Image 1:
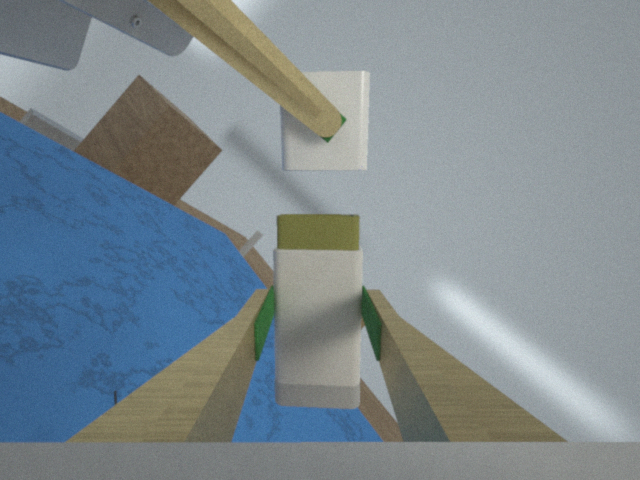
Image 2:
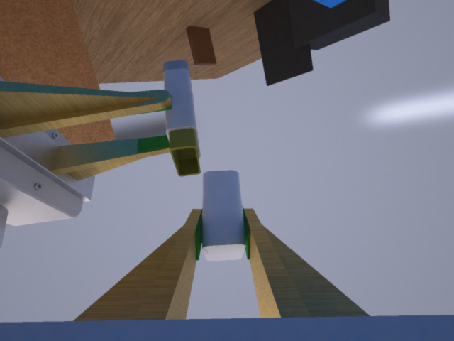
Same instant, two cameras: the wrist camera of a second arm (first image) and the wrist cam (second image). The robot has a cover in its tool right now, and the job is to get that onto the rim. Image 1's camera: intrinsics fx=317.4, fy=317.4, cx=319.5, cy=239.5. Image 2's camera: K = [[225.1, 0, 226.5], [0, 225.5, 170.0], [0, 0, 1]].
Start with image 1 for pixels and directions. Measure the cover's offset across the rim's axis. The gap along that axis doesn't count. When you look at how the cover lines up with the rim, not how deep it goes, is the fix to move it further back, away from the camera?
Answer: No
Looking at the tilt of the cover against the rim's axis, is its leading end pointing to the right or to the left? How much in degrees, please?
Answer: right, 1°
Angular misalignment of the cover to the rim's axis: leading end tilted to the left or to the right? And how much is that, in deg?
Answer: right, 1°
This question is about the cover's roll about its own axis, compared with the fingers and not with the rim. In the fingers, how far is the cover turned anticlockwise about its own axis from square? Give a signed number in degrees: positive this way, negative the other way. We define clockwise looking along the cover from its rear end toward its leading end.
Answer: 0
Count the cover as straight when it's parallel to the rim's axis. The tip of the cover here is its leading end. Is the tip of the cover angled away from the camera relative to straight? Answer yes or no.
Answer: yes
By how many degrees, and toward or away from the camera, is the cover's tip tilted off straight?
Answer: 7 degrees, away from the camera.
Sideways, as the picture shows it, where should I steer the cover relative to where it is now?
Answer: Further left
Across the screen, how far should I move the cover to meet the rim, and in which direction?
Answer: 2.1 mm to the left
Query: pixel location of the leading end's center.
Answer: (324, 169)
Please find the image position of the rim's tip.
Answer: (318, 215)
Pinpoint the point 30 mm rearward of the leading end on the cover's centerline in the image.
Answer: (324, 88)
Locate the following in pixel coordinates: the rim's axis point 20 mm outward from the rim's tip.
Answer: (319, 157)
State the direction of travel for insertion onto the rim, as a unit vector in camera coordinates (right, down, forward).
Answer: [-0.01, 0.99, 0.14]
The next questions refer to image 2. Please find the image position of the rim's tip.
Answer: (186, 162)
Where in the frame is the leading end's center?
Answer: (221, 186)
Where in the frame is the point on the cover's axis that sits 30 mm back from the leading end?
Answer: (223, 245)
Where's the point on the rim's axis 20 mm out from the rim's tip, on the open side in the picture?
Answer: (189, 195)
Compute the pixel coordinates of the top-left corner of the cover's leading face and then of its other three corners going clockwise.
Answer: (201, 171), (239, 169), (236, 198), (206, 200)
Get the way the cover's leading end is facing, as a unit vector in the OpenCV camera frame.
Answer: [-0.05, -0.85, 0.52]
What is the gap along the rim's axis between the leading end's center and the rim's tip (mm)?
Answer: 17.1 mm
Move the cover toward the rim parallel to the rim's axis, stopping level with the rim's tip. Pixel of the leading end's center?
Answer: (216, 159)
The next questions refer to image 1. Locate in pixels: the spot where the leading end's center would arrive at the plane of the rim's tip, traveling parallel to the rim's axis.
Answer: (324, 212)
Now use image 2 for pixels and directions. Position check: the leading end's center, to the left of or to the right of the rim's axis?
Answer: right
